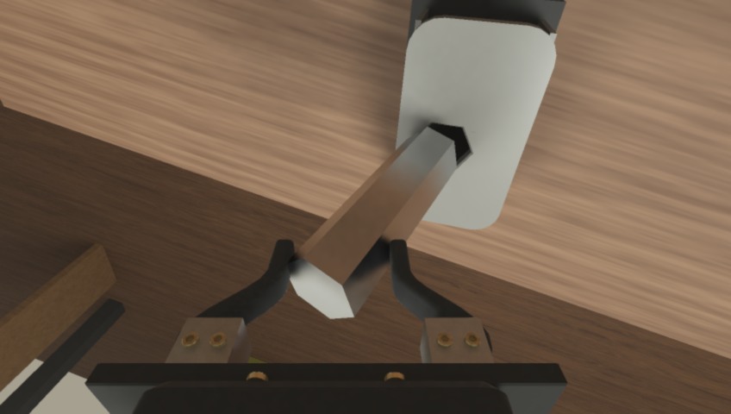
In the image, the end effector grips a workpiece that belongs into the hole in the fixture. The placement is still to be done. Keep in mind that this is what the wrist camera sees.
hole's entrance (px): (442, 148)
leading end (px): (431, 153)
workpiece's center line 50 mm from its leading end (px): (390, 202)
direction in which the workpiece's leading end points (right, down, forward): [0.52, -0.56, 0.64]
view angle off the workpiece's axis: 37 degrees
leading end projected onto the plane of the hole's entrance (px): (432, 146)
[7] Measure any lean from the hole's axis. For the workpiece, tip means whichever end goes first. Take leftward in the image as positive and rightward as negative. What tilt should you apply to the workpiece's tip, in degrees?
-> 17°
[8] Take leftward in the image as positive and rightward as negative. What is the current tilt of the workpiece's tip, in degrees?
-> -17°
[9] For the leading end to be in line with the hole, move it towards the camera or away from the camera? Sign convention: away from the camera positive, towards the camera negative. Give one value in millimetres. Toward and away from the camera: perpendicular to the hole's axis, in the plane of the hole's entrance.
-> 0.3
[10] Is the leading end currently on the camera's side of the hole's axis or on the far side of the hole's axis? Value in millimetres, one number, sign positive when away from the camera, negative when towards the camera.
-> -0.3
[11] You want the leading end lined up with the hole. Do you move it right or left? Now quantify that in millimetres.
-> right, 5.9 mm
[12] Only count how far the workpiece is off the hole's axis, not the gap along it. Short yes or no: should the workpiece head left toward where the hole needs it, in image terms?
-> No
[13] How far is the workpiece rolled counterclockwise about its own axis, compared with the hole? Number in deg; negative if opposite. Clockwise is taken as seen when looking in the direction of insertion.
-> -13
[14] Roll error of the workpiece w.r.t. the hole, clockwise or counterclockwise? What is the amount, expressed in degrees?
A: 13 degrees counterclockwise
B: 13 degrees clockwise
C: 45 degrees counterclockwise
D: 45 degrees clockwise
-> B
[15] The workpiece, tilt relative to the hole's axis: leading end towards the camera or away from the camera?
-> towards
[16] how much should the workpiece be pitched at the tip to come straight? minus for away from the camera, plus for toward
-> -4°
